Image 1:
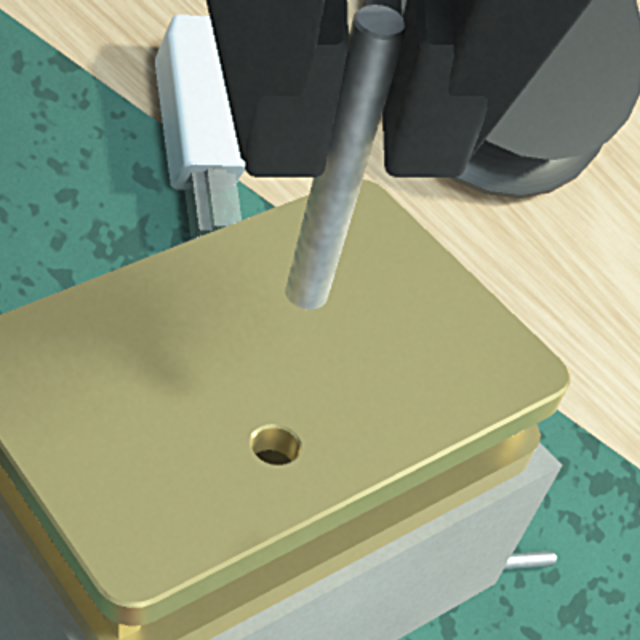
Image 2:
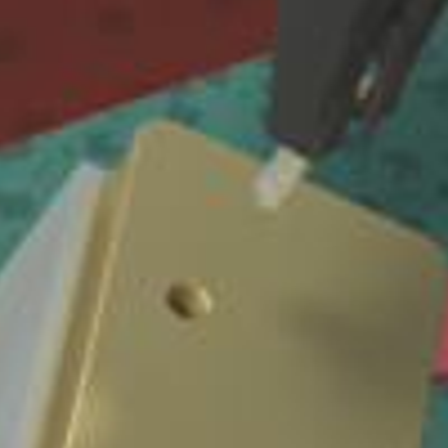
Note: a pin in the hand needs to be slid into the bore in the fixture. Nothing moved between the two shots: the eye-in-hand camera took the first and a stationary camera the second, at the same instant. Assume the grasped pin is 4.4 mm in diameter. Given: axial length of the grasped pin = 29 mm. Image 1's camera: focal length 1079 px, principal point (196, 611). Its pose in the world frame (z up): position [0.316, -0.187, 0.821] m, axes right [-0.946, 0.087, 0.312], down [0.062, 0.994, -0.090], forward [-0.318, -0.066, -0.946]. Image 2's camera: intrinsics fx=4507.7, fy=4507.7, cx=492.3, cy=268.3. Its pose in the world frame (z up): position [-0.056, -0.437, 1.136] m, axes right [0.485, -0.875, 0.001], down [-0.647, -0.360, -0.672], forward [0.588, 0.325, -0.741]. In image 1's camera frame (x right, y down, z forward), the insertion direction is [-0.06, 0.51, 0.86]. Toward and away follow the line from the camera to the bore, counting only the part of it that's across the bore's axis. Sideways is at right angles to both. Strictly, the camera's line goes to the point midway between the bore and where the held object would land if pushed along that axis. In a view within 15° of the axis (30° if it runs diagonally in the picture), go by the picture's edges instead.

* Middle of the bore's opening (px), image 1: (275, 444)
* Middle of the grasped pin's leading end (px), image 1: (305, 295)
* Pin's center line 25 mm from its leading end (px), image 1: (367, 67)
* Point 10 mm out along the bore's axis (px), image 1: (286, 387)
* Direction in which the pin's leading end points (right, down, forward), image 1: [-0.12, 0.49, 0.86]
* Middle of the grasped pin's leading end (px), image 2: (268, 196)
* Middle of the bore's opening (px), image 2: (187, 300)
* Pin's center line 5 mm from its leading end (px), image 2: (284, 174)
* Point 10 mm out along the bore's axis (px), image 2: (221, 257)
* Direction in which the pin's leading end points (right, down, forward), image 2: [-0.44, 0.54, 0.72]
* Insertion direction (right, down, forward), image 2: [-0.48, 0.55, 0.69]
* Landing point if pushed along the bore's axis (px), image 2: (186, 299)
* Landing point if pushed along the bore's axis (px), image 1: (276, 445)
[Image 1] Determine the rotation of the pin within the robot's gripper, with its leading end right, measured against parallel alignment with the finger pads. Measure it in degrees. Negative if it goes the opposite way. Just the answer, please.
-7
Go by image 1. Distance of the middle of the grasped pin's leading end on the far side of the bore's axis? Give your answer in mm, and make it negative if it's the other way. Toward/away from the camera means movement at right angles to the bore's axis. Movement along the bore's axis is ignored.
0
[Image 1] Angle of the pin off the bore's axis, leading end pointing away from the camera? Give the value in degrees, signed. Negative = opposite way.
0
